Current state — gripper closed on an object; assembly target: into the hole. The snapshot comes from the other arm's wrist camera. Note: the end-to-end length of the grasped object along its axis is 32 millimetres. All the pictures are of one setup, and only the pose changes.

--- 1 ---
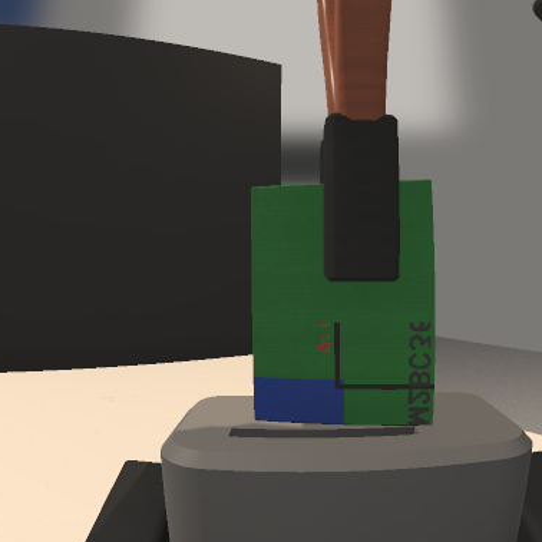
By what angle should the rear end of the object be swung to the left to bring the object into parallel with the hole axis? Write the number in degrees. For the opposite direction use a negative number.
-1
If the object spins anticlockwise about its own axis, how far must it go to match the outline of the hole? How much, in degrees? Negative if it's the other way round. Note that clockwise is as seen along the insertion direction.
11
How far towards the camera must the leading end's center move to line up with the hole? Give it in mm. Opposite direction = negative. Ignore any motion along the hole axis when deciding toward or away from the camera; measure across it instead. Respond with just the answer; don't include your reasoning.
1
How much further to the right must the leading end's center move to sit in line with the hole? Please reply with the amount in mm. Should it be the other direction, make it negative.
-2
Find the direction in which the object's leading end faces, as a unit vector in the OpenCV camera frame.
[0.01, 1.00, -0.05]

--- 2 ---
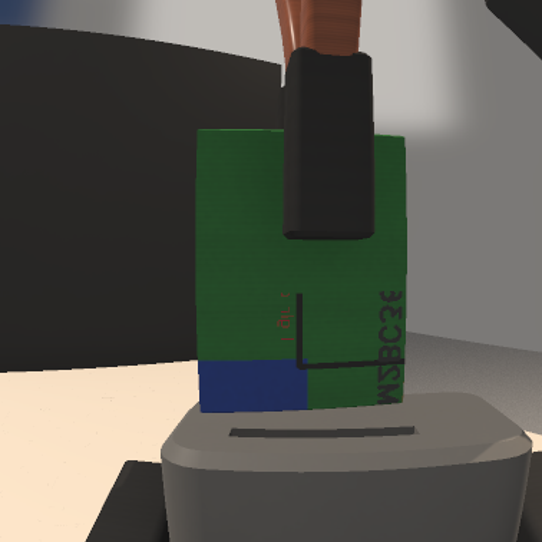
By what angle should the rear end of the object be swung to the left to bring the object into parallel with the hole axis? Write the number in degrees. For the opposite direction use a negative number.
0
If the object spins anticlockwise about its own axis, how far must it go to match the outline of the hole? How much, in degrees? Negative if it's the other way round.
-8
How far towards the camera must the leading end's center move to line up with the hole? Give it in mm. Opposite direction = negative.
-6
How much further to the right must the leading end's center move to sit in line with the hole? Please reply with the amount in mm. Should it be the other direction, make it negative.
3
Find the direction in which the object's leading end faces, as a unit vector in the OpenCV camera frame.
[0.00, 1.00, 0.02]

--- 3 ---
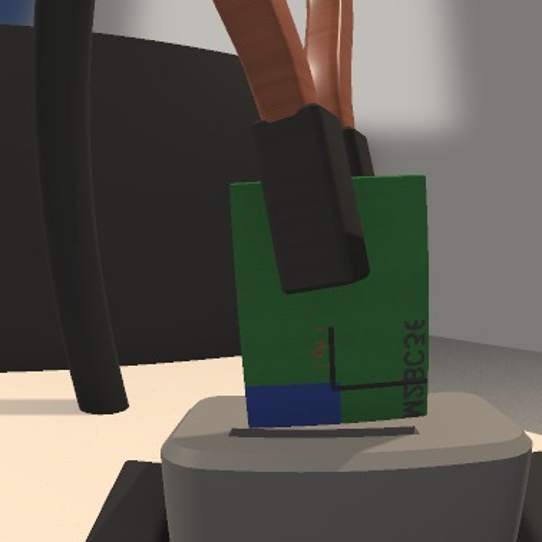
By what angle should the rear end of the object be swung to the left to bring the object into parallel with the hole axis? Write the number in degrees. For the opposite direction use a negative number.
-3
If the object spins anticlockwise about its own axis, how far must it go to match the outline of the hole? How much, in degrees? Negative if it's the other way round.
-1
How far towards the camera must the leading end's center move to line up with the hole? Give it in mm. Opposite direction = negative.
1
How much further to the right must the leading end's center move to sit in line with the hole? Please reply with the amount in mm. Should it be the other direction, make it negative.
-2
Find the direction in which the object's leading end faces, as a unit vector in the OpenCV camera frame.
[0.05, 0.99, 0.11]

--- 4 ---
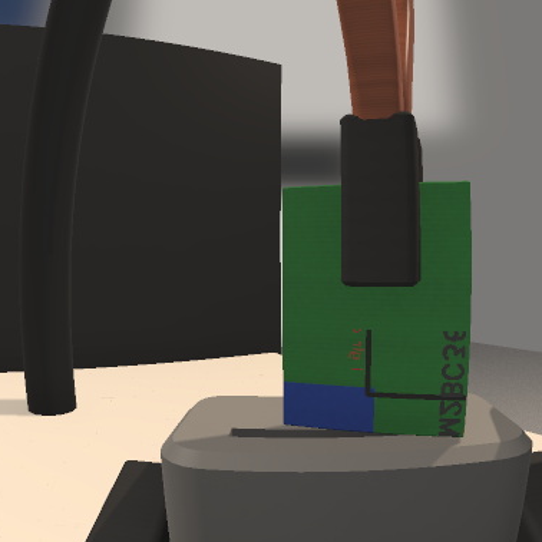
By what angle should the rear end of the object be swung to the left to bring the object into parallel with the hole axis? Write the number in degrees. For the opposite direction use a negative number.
0
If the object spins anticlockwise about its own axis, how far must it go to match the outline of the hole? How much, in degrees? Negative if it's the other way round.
18
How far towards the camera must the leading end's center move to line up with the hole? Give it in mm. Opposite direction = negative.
0
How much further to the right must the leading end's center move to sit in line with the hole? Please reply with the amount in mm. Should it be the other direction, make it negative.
-6
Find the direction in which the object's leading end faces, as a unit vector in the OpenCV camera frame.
[0.00, 1.00, -0.01]

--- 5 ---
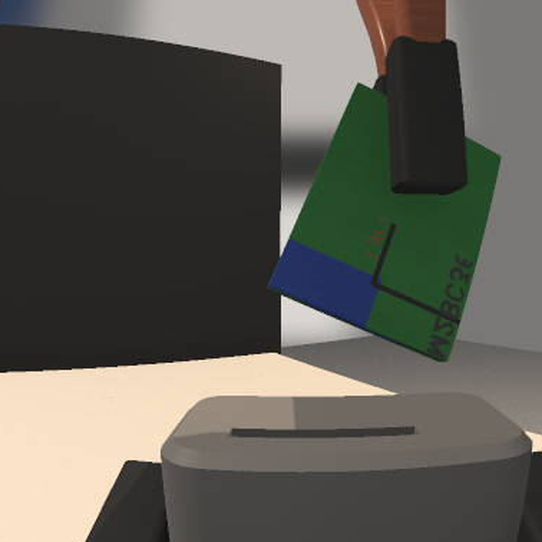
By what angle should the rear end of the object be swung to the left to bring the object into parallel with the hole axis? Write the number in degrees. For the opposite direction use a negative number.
20
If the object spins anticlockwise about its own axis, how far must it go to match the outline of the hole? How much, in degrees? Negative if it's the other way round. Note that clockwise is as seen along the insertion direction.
-8
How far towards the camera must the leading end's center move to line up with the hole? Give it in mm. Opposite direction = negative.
-3
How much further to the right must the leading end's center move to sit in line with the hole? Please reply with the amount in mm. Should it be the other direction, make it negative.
-4
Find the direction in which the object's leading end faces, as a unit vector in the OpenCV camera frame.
[-0.37, 0.88, -0.30]

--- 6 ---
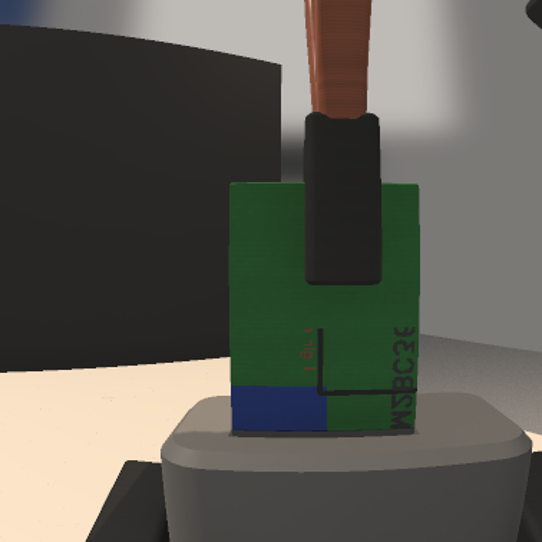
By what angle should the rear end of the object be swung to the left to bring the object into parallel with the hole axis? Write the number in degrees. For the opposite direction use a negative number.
0
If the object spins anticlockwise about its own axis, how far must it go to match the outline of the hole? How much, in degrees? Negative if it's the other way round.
0
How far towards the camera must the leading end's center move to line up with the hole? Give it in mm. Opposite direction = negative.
0
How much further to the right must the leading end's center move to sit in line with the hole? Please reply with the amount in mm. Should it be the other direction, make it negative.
0
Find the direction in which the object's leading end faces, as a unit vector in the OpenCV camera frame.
[0.00, 1.00, -0.01]

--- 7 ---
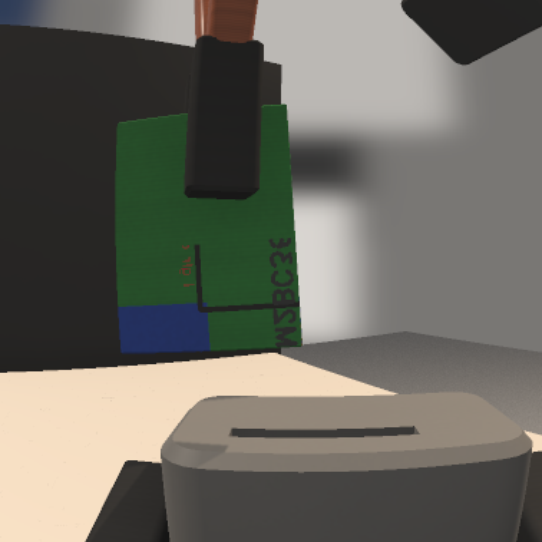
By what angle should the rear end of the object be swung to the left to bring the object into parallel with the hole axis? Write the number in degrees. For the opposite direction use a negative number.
-3
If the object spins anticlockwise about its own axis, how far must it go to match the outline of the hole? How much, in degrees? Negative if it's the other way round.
1
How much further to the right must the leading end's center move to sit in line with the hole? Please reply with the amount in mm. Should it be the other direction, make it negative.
15
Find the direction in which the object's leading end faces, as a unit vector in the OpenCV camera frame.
[0.07, 0.99, -0.09]

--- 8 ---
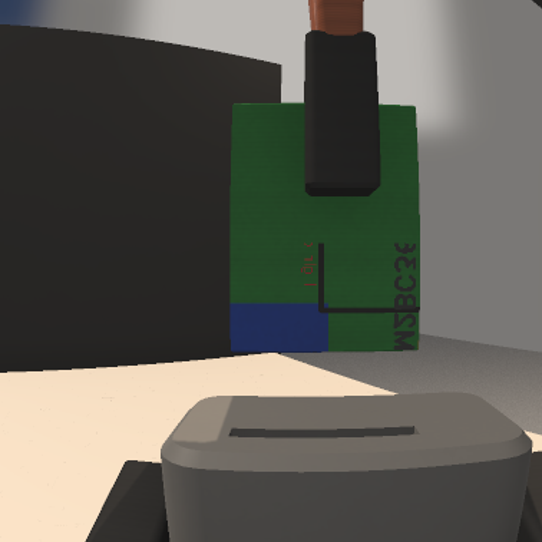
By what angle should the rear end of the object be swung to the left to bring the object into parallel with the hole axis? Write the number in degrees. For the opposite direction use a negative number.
0
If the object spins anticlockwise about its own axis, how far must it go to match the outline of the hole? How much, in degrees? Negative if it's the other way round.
0
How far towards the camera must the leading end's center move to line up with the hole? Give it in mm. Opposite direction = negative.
0
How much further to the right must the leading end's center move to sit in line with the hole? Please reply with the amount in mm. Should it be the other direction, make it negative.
0
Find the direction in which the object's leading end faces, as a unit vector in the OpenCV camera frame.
[0.00, 1.00, -0.01]
